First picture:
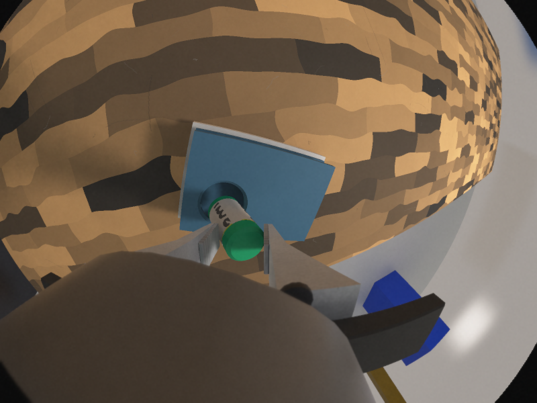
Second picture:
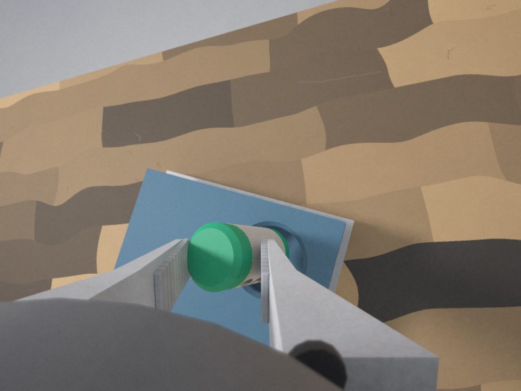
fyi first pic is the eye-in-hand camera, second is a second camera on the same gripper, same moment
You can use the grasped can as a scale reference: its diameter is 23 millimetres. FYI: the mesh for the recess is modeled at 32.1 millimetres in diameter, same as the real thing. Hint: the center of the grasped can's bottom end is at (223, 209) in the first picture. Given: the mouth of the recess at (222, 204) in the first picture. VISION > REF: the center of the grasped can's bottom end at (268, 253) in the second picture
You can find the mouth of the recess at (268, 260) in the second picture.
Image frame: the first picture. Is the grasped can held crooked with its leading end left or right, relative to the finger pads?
left
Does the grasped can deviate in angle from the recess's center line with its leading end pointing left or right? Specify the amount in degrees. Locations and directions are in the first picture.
12° left
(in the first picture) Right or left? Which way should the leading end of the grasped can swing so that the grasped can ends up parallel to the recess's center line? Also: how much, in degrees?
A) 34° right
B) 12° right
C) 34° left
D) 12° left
B
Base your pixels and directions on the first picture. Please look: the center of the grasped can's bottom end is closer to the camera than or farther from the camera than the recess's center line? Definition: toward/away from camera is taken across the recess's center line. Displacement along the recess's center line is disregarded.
farther
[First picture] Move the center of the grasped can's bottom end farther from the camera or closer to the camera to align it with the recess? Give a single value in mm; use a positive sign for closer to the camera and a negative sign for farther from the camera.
3
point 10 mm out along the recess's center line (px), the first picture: (224, 211)
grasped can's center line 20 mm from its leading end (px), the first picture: (232, 224)
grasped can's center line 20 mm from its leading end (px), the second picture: (246, 254)
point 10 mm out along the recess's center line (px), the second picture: (262, 261)
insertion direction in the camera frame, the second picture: [0.27, 0.16, 0.95]
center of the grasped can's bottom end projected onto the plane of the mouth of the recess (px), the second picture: (269, 253)
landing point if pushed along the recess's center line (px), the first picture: (222, 208)
